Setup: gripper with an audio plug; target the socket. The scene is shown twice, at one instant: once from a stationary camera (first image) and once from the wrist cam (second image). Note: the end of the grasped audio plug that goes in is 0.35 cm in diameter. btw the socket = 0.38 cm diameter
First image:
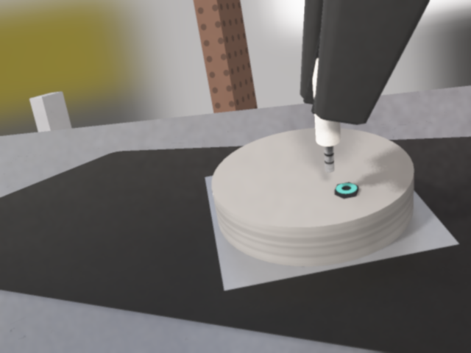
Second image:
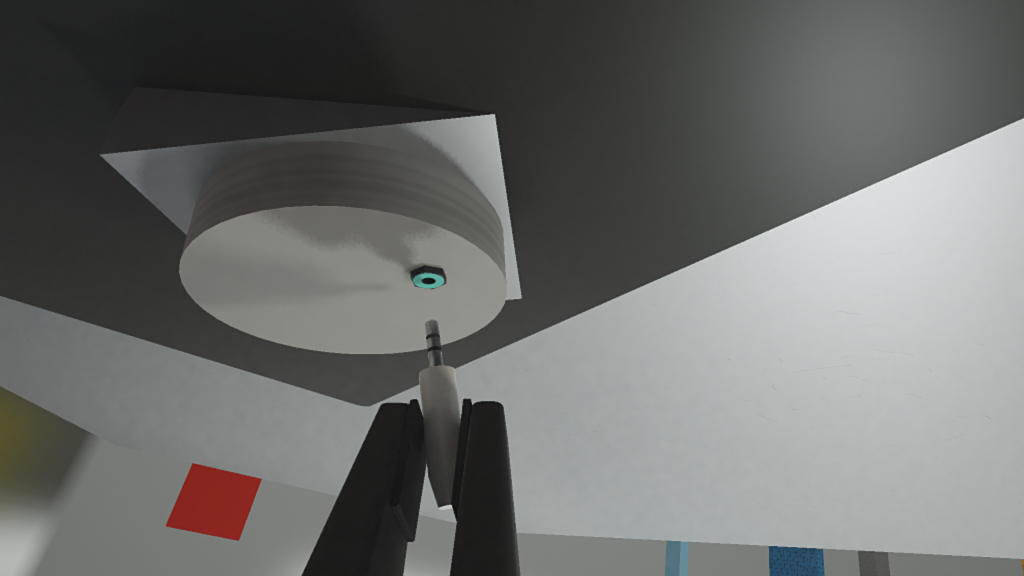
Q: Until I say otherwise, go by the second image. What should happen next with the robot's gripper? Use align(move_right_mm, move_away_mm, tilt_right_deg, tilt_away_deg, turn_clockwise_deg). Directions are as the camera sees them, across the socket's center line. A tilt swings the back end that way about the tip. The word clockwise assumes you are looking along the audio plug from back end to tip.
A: align(-0.9, -5.9, -6, 1, 0)
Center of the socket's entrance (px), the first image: (346, 188)
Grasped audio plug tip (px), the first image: (329, 170)
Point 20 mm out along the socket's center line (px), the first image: (343, 142)
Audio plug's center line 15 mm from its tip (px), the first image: (328, 137)
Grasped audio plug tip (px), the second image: (431, 321)
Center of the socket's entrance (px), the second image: (428, 280)
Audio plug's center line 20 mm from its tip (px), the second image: (439, 395)
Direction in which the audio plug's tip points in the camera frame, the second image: [-0.16, -0.87, 0.47]
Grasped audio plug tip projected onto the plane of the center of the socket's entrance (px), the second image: (431, 291)
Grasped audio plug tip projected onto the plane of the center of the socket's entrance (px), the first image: (331, 190)
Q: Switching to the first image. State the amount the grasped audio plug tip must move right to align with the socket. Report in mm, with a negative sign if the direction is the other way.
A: 6
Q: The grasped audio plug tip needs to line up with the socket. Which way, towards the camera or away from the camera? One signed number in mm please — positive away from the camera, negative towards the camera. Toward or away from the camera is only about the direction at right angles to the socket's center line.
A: 1
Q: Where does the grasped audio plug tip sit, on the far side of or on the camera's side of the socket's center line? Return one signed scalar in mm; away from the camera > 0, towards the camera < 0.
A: -1
